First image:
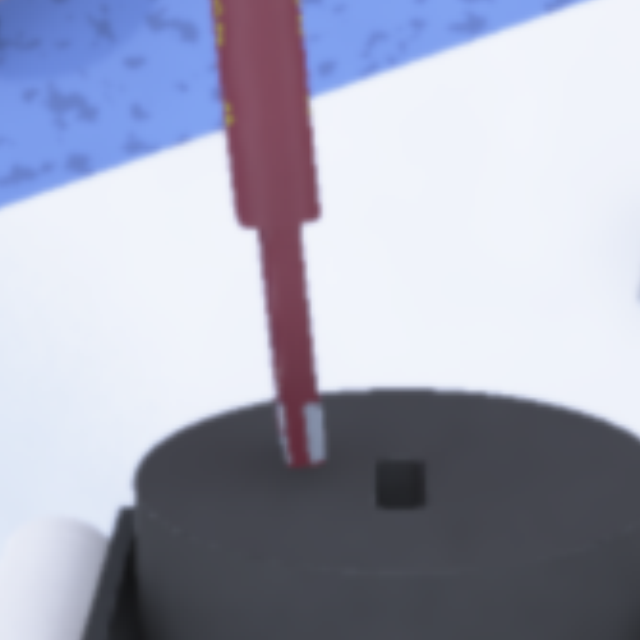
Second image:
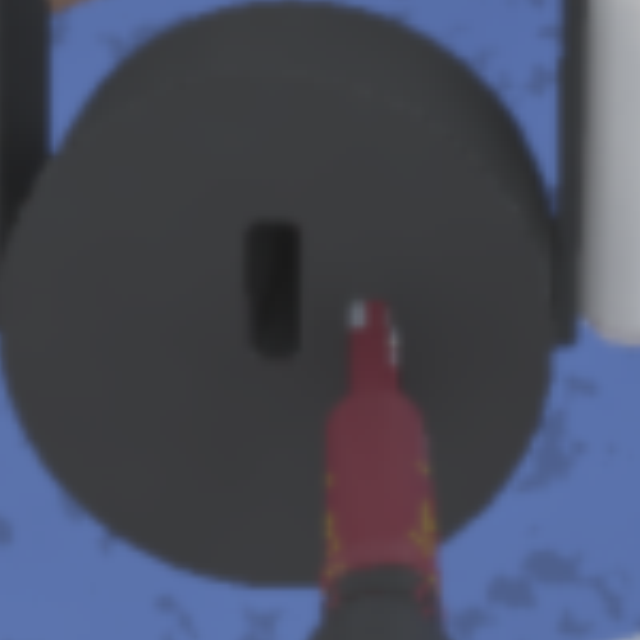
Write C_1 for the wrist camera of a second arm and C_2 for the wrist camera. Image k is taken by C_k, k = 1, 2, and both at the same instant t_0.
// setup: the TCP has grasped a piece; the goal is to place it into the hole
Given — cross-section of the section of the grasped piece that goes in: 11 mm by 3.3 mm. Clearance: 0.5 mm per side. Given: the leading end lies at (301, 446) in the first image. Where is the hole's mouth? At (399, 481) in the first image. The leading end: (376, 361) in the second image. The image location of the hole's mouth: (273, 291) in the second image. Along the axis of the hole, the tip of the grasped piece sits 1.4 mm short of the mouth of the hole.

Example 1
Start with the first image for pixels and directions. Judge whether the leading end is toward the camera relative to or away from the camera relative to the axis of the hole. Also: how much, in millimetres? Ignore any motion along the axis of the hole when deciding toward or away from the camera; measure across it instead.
Away, 5.5 mm
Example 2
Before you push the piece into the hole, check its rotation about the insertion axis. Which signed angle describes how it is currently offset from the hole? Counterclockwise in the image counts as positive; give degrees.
+8°
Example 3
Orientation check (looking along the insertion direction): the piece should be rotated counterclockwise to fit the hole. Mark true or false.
False
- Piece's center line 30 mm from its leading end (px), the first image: (265, 108)
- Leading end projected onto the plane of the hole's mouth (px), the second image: (377, 354)
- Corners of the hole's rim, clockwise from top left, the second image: (246, 221), (299, 222), (301, 359), (249, 357)
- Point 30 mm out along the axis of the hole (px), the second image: (230, 450)
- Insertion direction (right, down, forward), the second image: [0.08, -0.39, 0.92]
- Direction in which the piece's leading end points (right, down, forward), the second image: [0.00, -0.38, 0.93]
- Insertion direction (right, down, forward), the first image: [0.02, 0.98, 0.19]
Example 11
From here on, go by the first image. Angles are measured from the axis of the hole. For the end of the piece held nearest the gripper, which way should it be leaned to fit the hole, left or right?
right
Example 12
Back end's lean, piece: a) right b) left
b
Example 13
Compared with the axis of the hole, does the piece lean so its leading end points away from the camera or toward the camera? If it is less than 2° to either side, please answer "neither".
neither
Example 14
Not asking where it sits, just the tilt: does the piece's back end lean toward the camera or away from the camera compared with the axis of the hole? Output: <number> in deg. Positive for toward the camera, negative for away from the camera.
0
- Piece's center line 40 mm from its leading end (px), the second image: (386, 597)
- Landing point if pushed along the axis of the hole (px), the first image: (301, 461)
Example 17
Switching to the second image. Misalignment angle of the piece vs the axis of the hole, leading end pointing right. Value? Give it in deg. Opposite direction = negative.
-4
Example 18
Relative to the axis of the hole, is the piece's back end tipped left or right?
Right
